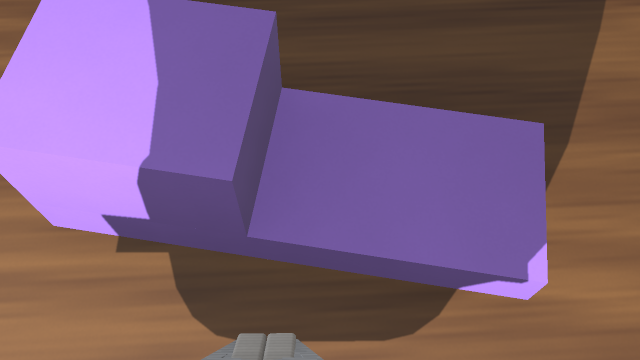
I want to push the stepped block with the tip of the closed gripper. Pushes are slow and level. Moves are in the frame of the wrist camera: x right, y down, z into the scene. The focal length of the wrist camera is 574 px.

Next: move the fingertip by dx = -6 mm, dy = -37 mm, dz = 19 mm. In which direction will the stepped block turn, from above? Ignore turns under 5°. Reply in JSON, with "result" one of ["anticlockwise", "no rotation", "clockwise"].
{"result": "no rotation"}
